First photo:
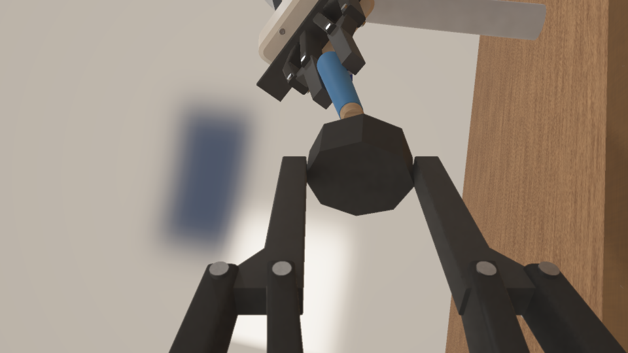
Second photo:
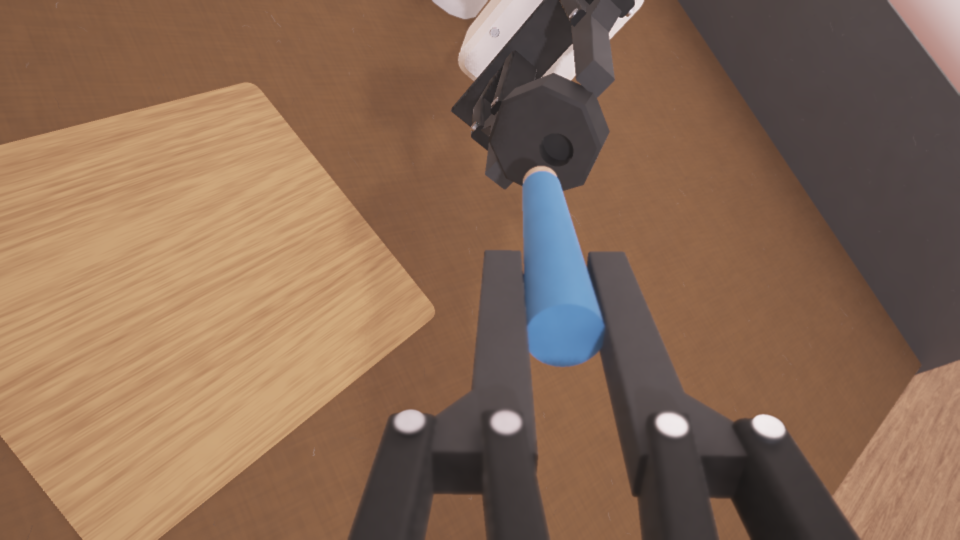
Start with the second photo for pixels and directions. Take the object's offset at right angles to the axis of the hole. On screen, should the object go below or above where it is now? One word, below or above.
below

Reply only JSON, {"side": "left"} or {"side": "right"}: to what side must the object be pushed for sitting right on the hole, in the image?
{"side": "left"}

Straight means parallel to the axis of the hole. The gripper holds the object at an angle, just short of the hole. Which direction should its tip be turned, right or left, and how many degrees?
Right, 19 degrees

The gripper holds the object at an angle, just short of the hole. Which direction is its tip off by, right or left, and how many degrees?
Left, 19 degrees
